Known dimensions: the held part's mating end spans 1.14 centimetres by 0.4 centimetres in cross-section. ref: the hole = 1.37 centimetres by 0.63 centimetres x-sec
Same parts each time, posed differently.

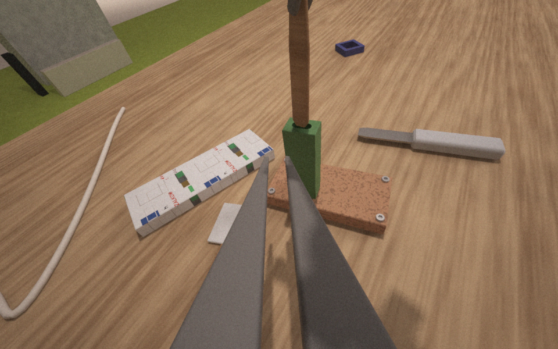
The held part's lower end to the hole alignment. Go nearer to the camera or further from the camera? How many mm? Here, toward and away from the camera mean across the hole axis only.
2.0 mm further
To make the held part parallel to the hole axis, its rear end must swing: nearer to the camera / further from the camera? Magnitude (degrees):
1 deg further
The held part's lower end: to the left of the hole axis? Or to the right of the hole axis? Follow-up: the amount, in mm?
0.5 mm left
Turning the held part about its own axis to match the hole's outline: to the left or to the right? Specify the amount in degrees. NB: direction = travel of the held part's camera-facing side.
7 deg right
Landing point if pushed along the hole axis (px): [301, 127]

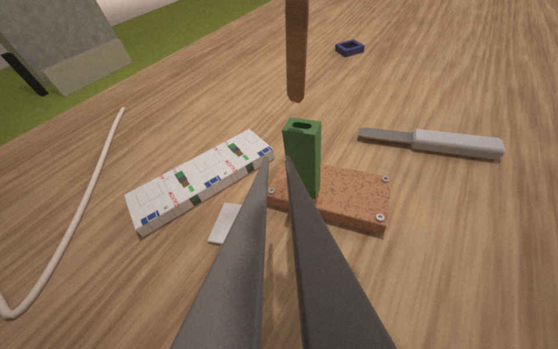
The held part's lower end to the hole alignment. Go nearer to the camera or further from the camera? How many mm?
1.5 mm nearer
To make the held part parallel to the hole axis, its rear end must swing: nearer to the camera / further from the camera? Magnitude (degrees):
6 deg further
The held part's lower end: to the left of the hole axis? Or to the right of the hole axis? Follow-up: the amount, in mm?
3.0 mm left
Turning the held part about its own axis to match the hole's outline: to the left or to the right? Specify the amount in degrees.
5 deg right
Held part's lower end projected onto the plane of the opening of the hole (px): [297, 124]

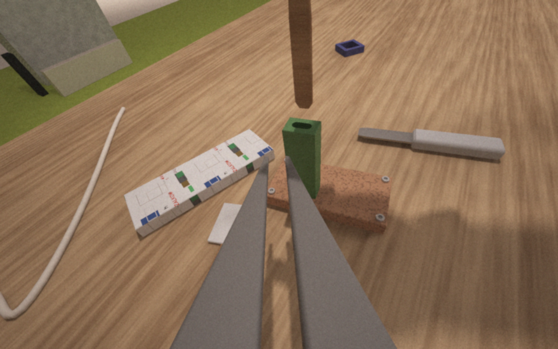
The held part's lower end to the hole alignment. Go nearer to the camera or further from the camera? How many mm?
0.8 mm nearer
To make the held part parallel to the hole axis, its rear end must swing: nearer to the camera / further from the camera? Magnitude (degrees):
0 deg
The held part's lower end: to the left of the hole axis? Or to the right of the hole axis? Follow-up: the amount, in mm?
2.2 mm right
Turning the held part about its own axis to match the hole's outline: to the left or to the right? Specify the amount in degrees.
1 deg left
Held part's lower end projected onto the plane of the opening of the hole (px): [304, 124]

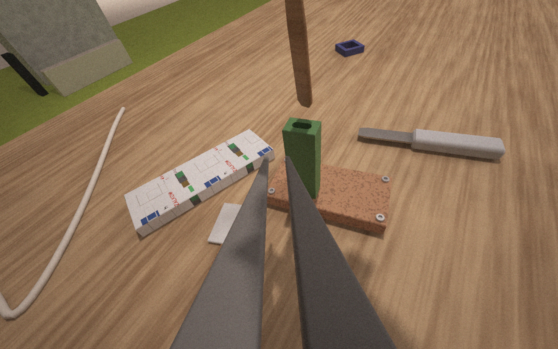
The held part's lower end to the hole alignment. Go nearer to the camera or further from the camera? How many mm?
8.8 mm nearer
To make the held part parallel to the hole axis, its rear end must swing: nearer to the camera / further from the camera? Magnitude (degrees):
4 deg further
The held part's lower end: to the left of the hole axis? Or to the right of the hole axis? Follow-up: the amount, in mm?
3.2 mm right
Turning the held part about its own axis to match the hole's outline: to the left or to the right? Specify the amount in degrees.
18 deg right
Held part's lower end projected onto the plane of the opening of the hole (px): [306, 117]
